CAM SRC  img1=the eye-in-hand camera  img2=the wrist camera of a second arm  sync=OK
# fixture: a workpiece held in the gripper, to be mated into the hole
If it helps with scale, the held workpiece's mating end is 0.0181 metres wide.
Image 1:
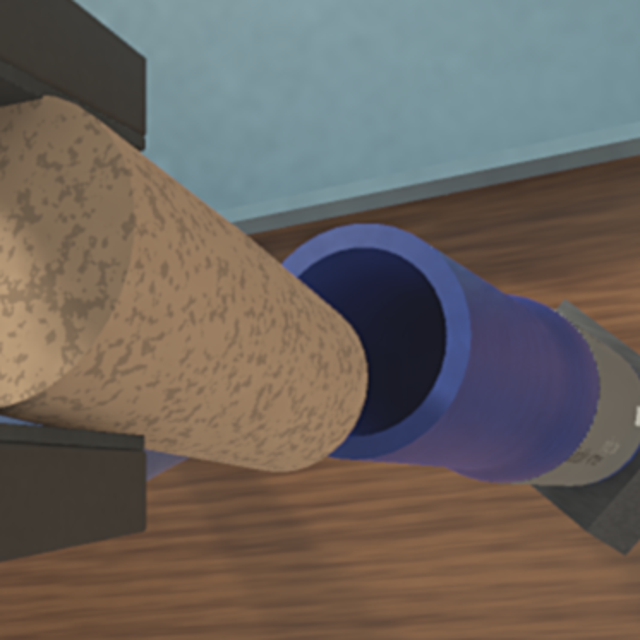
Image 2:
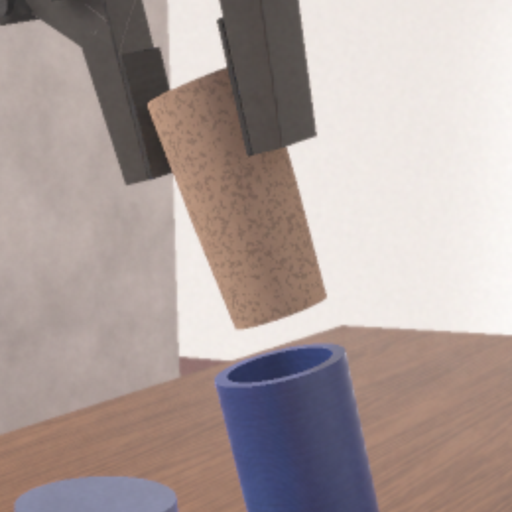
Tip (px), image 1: [284, 384]
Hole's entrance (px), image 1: [355, 342]
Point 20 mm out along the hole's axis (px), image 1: [262, 311]
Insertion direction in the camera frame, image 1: [0.44, 0.01, 0.90]
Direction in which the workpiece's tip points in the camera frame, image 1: [0.44, 0.13, 0.89]
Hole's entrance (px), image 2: [279, 364]
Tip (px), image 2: [280, 312]
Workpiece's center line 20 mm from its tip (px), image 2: [241, 196]
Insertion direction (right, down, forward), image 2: [0.27, 0.92, 0.28]
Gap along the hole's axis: 10 mm
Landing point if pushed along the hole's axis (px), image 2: [293, 368]
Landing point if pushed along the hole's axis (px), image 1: [328, 393]
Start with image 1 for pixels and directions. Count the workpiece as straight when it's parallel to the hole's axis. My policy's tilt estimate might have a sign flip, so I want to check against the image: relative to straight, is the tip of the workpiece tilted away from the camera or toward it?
The tip is tilted toward the camera.
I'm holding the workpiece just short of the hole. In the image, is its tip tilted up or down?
Down
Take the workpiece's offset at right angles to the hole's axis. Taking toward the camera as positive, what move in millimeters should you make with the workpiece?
1 mm
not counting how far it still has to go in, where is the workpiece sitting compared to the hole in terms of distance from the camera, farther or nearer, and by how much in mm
farther, 1 mm
